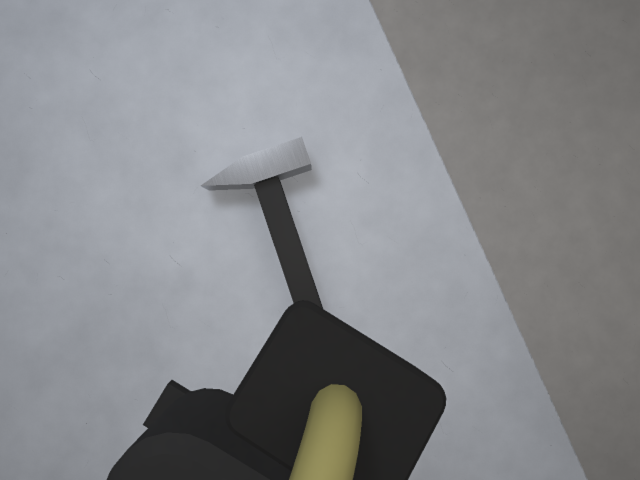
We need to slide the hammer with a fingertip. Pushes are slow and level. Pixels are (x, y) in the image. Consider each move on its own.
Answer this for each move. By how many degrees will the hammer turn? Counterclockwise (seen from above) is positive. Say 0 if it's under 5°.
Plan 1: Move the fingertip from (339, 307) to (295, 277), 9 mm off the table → -13
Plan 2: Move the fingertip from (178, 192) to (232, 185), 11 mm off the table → 0
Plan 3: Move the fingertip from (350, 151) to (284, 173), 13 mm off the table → 0
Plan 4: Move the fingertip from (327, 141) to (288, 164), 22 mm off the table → 0
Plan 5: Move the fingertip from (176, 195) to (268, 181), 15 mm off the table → 0
